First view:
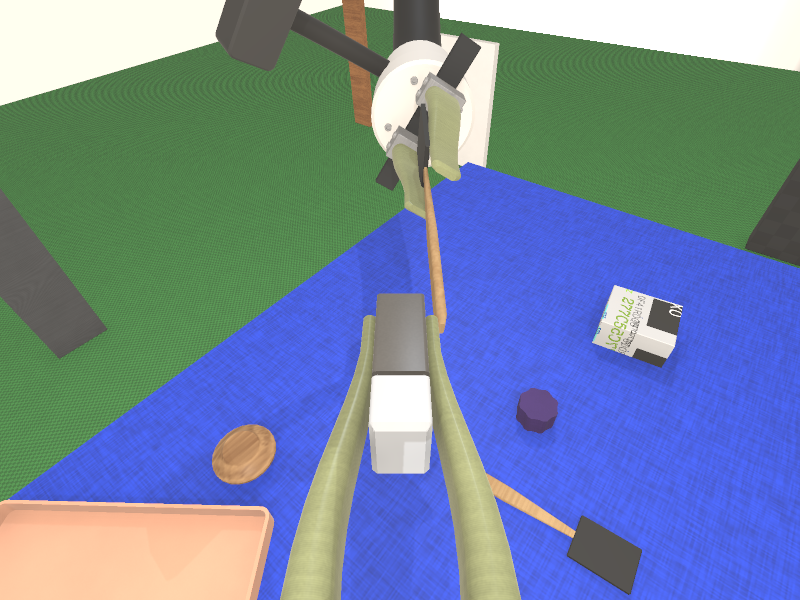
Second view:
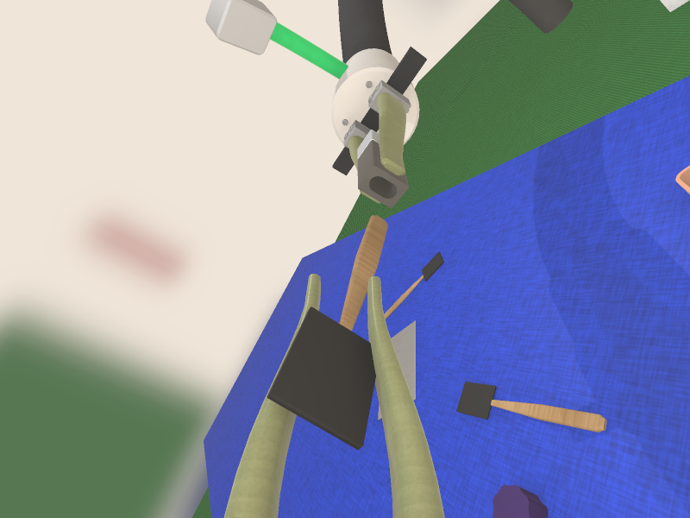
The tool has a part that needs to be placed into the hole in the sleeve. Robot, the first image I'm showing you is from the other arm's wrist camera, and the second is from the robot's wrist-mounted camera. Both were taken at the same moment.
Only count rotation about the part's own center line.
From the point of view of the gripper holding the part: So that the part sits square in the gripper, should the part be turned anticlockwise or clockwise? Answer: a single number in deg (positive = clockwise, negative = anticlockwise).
-29.1
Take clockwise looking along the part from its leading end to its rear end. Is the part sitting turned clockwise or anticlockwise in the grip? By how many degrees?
Anticlockwise, 29.1°
